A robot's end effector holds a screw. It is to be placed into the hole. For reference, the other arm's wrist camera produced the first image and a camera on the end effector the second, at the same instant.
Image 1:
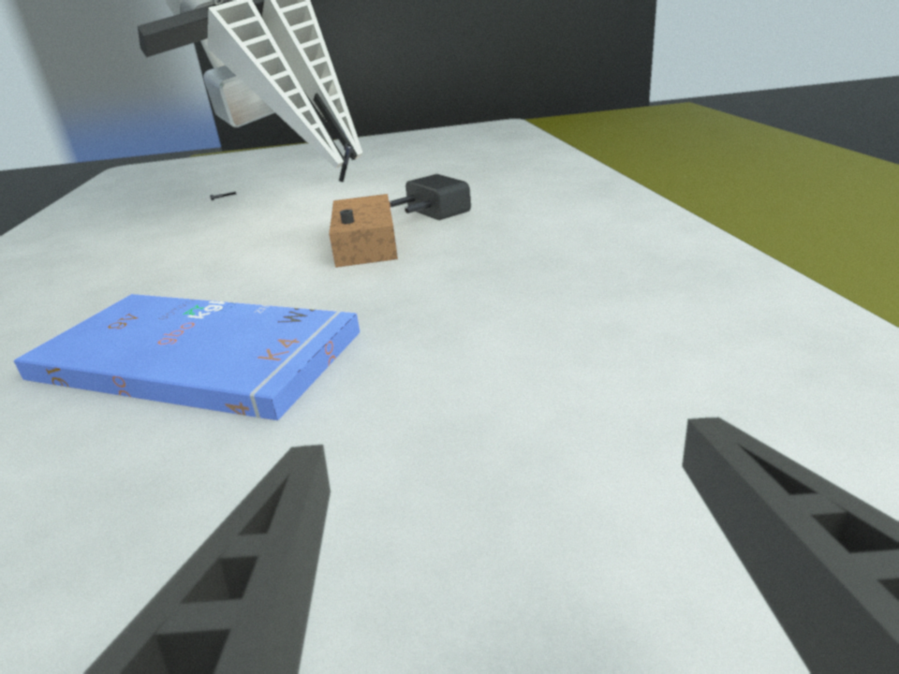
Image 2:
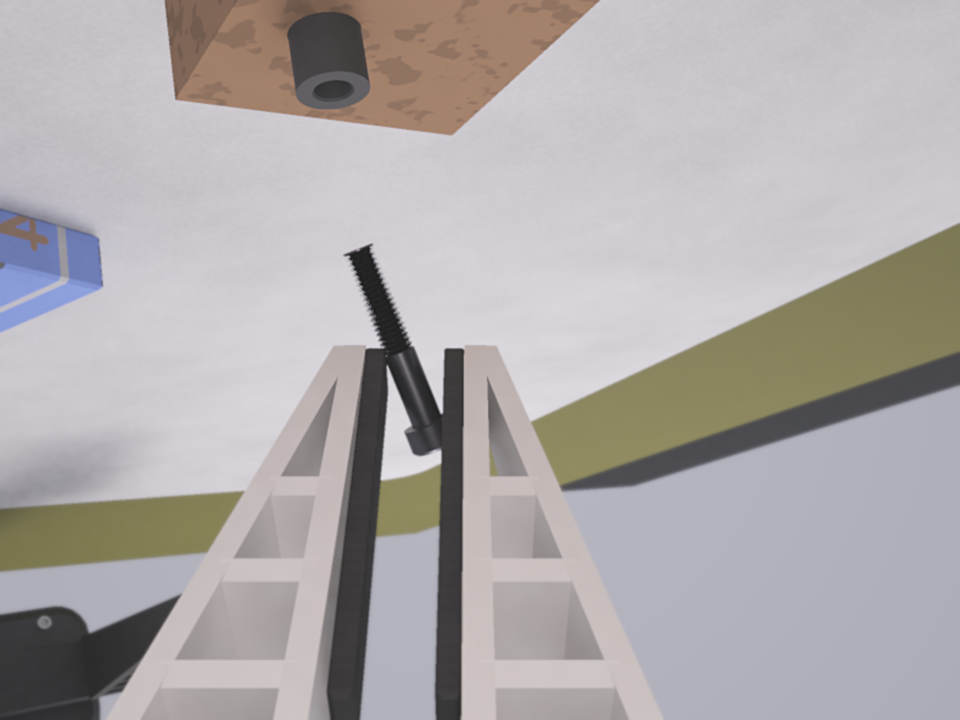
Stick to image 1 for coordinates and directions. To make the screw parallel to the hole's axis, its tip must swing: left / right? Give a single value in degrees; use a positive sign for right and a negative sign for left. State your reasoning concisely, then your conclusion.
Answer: Tip at (341, 181)
10 mm back along its center line: (345, 163)
If it were straight, that would be at (337, 161)
The difference has a component of 7.2 px right
At about 2.01 px/mm, that's 7.2 / 2.01 = 3.6 mm
Its back end leans asin(3.6 / 10) = 21° that way, so its tip points left
=> 21
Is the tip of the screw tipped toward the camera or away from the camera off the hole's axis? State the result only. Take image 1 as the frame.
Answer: away
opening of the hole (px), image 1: (346, 211)
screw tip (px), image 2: (357, 248)
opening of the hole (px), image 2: (333, 91)
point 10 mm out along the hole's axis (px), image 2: (348, 190)
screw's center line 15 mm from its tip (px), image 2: (419, 403)
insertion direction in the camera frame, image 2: [-0.16, -0.95, 0.25]
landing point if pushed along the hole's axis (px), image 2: (334, 91)
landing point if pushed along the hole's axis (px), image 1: (346, 211)
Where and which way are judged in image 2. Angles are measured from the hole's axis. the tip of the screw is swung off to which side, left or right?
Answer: left
